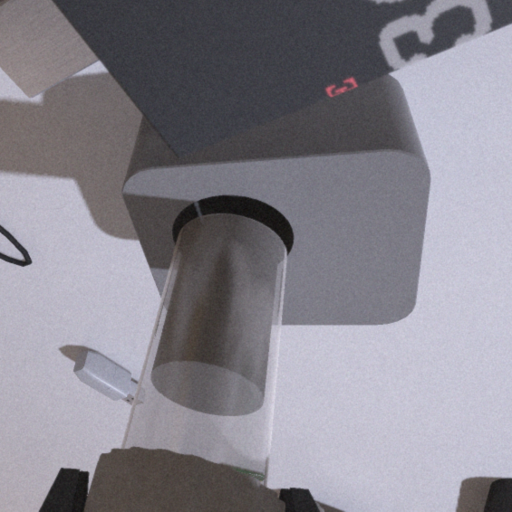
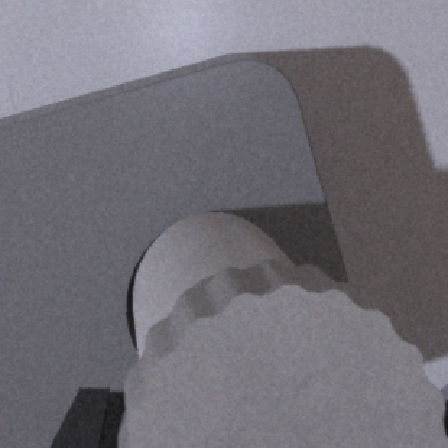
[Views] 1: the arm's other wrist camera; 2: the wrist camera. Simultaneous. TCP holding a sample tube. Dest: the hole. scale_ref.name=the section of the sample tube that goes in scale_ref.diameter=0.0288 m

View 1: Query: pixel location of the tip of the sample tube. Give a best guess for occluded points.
[231, 247]

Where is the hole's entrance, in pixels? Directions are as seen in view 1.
[231, 237]

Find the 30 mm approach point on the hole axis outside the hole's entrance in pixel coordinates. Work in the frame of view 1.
[225, 340]

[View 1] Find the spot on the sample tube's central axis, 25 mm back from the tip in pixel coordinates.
[216, 332]

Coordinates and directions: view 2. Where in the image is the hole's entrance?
[212, 303]

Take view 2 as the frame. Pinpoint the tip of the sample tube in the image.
[211, 293]

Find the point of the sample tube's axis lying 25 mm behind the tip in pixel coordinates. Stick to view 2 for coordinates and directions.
[230, 335]

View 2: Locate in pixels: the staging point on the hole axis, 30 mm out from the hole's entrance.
[219, 366]

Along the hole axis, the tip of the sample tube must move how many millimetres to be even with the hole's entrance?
1 mm

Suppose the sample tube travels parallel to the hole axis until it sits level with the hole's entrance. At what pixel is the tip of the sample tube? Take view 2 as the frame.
[211, 291]

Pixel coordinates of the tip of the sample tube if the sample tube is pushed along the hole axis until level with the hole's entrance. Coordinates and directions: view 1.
[231, 243]

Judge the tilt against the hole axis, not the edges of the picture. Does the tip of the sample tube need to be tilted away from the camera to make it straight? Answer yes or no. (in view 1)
yes

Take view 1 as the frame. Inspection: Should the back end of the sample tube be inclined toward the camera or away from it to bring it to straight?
The back end should be inclined 2° toward the camera.

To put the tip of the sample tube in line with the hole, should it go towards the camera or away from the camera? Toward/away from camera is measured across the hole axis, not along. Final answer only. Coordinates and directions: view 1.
Towards

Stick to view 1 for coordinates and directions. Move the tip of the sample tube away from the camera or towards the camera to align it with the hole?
Towards
